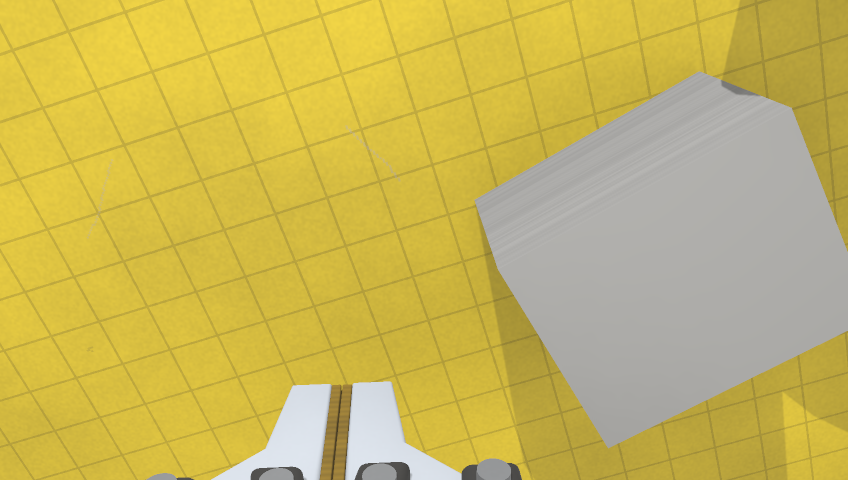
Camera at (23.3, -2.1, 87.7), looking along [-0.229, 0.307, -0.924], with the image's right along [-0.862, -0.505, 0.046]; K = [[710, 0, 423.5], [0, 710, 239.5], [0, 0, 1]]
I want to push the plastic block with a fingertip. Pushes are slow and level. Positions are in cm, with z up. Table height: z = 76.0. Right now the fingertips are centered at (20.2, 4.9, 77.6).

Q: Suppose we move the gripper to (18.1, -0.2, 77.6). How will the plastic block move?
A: It slides, and turns clockwise by about 20° (seen from above).

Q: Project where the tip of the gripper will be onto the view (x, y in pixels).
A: (617, 243)

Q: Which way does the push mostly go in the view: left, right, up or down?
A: right

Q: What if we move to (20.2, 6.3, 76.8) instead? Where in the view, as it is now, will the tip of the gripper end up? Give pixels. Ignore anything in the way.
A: (311, 455)
